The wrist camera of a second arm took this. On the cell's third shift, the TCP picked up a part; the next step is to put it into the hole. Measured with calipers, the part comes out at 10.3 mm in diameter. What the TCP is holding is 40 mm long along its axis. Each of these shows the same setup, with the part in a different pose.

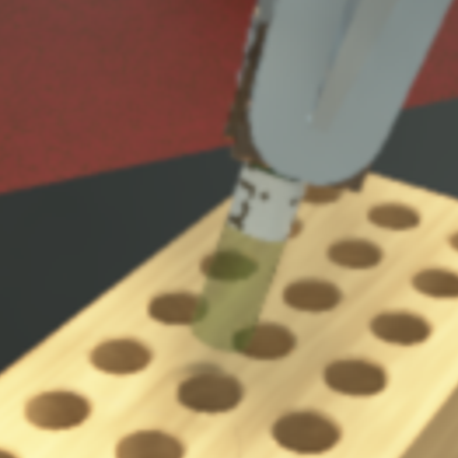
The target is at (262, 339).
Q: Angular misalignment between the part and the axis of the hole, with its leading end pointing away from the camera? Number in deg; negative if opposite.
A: -14.6
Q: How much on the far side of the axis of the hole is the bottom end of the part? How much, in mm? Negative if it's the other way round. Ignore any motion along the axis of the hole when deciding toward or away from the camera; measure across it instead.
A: -8.6
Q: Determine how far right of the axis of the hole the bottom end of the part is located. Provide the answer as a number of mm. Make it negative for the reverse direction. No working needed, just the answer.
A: -7.6

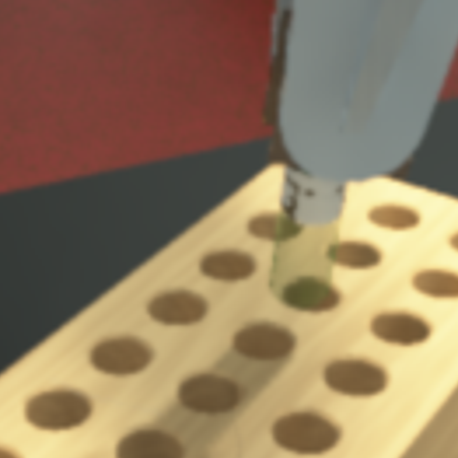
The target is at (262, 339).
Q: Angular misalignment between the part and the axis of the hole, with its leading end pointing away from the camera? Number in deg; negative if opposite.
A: +13.5
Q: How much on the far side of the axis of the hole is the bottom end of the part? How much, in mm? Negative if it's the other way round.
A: +5.1
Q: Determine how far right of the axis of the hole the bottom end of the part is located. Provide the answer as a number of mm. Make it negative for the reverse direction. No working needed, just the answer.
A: +5.3
